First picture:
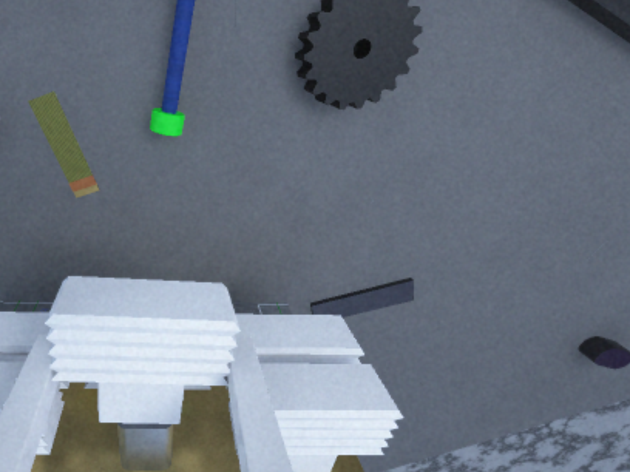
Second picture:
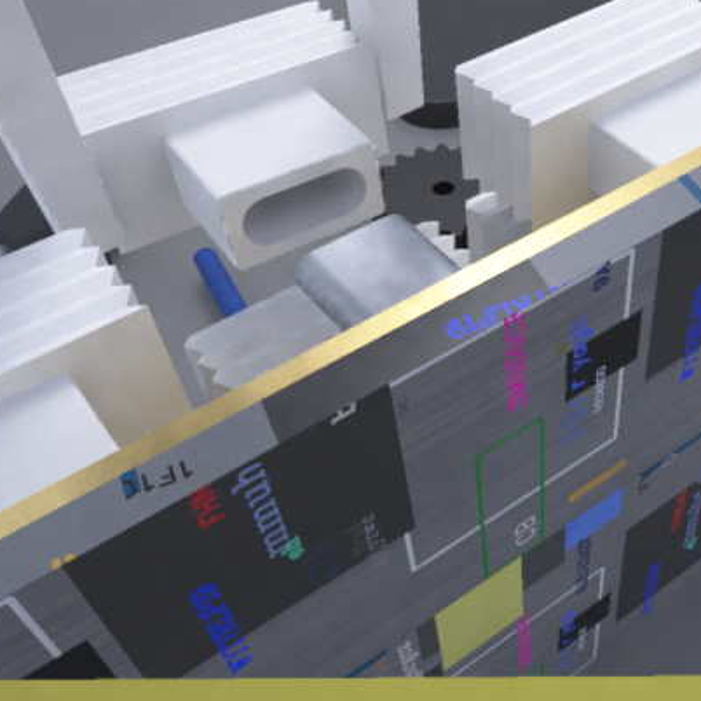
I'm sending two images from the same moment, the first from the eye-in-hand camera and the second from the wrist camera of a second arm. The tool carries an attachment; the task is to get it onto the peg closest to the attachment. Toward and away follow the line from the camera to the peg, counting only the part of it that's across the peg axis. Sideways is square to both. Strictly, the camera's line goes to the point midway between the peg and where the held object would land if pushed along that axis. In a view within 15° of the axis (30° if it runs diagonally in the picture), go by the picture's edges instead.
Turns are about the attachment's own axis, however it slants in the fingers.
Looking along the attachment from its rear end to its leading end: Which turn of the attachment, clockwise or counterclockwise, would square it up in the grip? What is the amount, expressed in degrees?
2° clockwise
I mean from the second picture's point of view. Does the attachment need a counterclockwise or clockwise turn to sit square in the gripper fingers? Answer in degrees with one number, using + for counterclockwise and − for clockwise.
+2
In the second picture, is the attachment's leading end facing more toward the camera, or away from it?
Toward
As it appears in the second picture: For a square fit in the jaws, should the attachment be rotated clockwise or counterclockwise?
Counterclockwise
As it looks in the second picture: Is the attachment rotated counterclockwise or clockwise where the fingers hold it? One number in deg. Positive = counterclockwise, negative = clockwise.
-2
